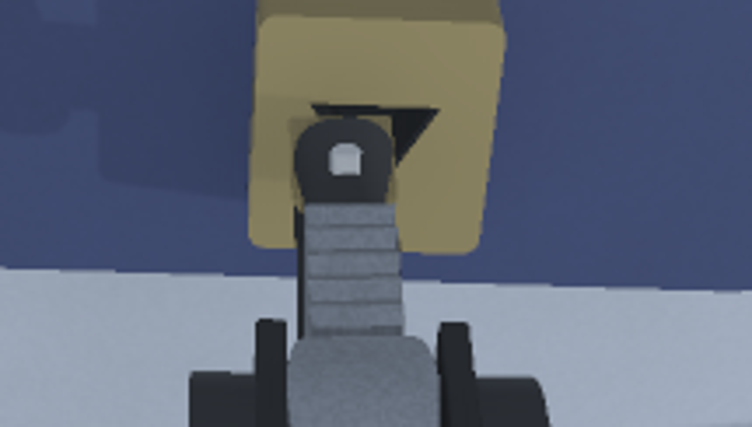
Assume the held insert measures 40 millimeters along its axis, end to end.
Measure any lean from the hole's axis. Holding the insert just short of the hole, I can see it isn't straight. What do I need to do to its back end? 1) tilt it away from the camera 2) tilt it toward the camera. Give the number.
2
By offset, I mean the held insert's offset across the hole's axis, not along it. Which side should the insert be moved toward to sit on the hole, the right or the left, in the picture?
right
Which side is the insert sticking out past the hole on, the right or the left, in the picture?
left
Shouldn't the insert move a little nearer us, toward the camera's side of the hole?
No
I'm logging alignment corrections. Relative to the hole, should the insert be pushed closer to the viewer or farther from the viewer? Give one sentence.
It should be pushed farther from the viewer.
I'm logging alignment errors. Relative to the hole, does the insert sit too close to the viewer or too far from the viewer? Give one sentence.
It sits too close to the viewer.
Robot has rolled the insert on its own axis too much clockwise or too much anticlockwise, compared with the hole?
anticlockwise
